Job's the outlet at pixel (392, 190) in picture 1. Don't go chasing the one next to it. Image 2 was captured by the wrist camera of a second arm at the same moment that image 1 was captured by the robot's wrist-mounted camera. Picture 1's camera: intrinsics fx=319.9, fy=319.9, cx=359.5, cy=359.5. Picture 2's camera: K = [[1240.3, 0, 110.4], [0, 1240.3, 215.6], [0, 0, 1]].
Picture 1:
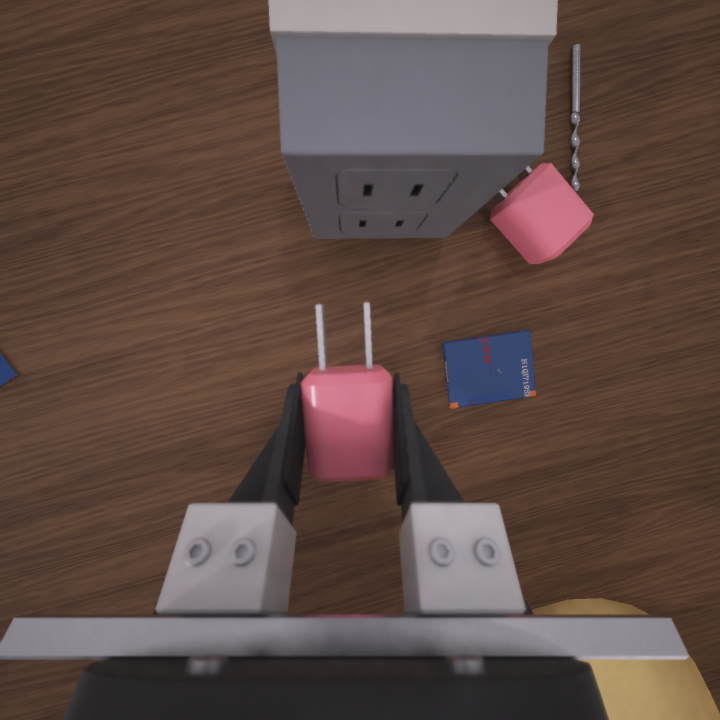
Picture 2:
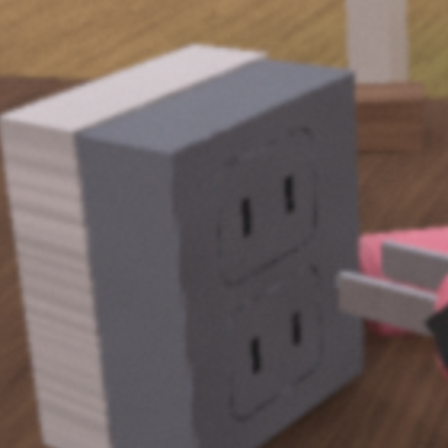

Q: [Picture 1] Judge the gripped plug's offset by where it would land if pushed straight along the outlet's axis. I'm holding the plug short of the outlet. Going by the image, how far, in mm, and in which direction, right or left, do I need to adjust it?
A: 14 mm, right
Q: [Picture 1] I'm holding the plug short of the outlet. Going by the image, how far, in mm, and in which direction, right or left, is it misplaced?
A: 14 mm, left
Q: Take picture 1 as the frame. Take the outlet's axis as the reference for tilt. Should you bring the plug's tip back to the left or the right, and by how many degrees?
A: The right, 2°
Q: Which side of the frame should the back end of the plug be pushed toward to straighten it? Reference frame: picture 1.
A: Left
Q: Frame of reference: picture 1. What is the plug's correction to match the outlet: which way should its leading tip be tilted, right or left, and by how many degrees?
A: Right, 2 degrees
